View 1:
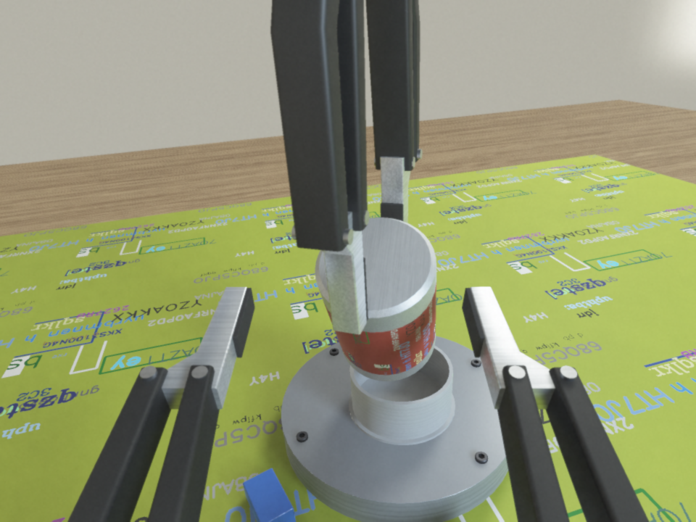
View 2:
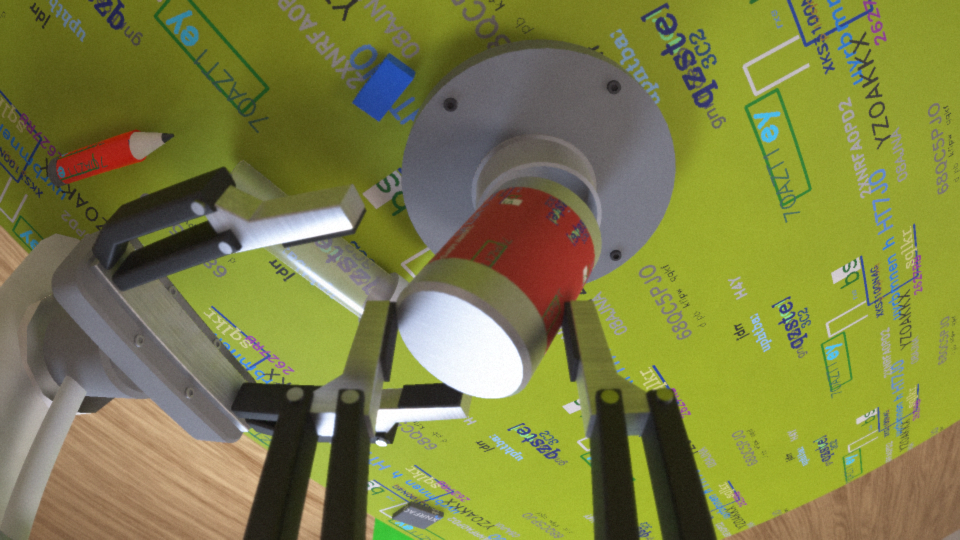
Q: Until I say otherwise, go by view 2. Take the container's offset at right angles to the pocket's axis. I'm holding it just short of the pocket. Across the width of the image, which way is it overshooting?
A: To the right.
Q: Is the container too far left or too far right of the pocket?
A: right
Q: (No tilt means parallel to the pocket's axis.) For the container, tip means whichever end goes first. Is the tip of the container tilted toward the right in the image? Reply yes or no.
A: yes
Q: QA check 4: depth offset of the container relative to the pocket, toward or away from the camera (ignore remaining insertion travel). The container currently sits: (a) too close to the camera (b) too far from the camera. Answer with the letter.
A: a
